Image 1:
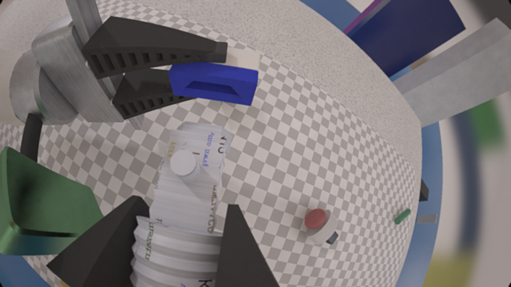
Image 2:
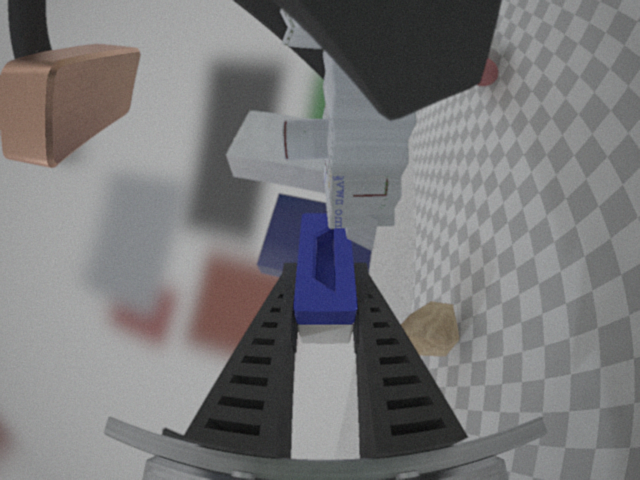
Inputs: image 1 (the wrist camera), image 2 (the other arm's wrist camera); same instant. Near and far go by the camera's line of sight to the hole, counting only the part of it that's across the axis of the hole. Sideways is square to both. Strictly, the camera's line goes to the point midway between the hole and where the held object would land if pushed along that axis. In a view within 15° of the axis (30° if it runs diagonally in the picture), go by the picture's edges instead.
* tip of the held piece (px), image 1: (203, 126)
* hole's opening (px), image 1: (211, 88)
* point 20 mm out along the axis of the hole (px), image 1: (201, 124)
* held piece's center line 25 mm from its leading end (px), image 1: (191, 178)
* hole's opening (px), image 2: (325, 254)
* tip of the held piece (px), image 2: (353, 215)
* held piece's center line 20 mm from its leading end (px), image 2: (358, 152)
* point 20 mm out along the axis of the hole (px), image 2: (325, 206)
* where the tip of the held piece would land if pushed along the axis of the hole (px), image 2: (349, 255)
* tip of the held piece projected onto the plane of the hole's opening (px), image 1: (210, 98)
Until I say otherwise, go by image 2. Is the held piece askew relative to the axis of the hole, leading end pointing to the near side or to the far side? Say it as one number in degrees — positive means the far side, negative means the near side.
+1
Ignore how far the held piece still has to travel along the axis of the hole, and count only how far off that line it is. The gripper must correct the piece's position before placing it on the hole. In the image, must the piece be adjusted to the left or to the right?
To the left
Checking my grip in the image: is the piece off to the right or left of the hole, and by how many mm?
Right, 8 mm
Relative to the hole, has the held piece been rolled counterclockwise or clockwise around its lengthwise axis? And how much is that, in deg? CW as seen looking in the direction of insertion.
3 degrees counterclockwise
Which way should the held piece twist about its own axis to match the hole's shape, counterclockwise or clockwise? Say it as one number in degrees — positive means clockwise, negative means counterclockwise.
+3
